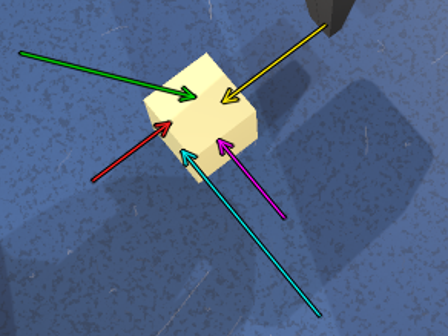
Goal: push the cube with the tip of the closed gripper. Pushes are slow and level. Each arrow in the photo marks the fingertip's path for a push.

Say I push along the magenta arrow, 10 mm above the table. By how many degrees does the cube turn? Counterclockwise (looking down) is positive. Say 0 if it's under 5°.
0
